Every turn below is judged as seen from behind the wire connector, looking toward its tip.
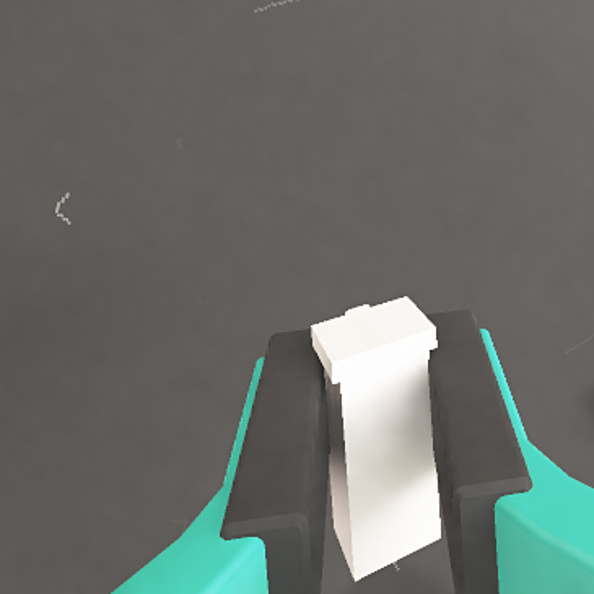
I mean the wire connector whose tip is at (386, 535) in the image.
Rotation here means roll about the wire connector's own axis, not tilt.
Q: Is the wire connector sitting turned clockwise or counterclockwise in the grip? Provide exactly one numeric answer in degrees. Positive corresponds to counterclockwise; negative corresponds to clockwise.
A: 19.5
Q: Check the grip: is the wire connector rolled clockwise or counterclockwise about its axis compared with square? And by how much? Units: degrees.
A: Counterclockwise, 19.5°
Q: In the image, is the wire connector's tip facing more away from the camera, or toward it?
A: Away
